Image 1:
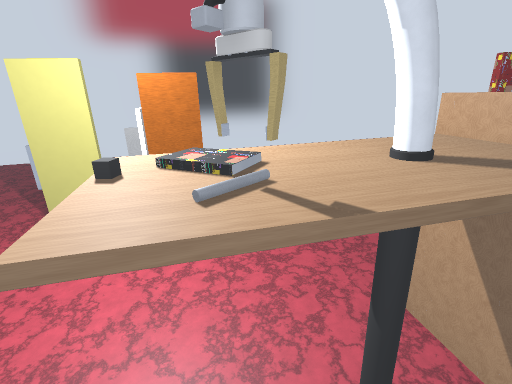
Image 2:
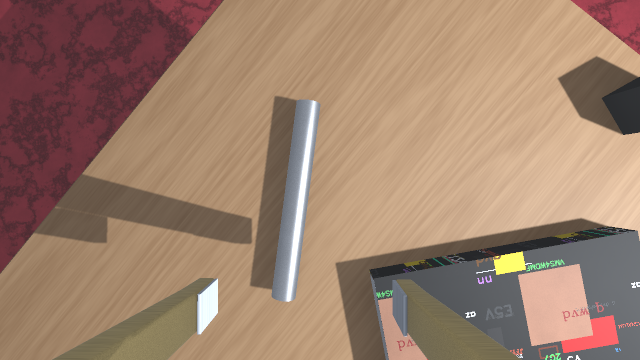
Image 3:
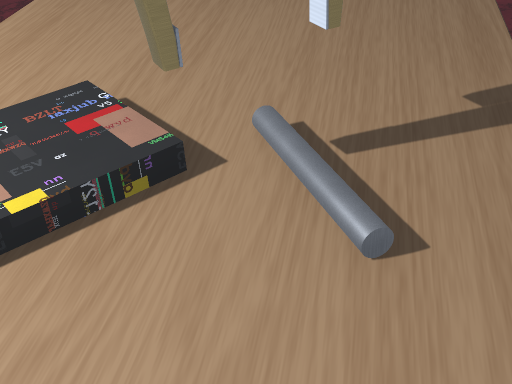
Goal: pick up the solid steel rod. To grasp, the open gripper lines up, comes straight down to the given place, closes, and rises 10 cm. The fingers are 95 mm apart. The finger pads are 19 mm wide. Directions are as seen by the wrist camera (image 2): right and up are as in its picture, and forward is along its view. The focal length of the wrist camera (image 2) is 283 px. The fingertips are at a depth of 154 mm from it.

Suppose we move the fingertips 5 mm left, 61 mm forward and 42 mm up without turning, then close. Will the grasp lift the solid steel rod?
No

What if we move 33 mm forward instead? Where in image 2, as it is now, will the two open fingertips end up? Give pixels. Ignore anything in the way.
[236, 275] and [379, 276]

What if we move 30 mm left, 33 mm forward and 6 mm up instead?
[191, 265] and [334, 266]
